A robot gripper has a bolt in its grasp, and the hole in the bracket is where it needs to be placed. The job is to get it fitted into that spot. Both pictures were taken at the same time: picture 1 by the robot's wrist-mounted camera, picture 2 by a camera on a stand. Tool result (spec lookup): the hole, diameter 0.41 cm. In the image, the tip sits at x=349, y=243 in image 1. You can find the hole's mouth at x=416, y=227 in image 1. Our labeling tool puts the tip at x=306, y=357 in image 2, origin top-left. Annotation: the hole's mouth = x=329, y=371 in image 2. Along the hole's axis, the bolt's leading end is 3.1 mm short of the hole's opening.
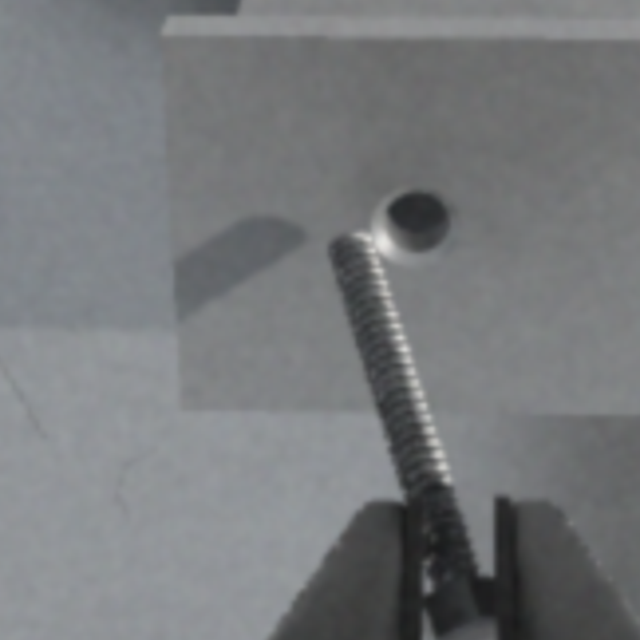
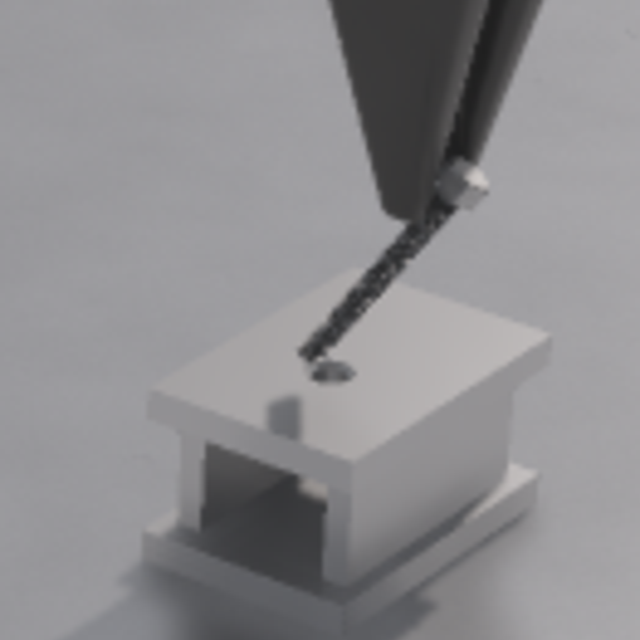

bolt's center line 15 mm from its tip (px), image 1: x=417, y=456
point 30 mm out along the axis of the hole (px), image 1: x=405, y=486
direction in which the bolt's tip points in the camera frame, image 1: [-0.28, -0.80, 0.53]
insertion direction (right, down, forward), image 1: [0.00, -0.42, 0.91]
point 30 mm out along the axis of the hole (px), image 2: x=347, y=106
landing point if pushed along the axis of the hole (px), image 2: x=305, y=384
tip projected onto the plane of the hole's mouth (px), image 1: x=352, y=221
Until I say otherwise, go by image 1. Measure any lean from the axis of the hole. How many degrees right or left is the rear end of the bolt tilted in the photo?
19° right.
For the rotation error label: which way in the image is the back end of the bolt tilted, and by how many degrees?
Right, 19°
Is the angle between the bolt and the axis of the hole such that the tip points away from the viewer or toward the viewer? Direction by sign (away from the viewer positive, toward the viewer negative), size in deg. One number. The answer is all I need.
-30
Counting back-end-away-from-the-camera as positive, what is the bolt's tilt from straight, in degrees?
30 degrees
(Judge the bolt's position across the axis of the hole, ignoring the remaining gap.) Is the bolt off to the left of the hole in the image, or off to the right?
It's off to the left.
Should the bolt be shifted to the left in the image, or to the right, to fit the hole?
It should be shifted to the right.
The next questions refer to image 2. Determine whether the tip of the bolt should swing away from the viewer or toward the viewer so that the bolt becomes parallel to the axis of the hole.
toward
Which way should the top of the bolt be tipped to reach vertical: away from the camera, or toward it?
away
